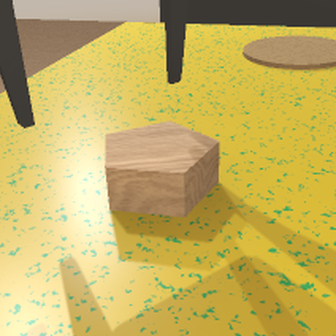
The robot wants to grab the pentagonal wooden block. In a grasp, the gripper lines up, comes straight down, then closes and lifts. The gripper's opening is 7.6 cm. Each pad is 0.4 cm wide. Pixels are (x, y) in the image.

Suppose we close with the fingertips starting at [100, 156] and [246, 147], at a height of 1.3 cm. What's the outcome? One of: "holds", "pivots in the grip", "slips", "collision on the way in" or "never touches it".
holds
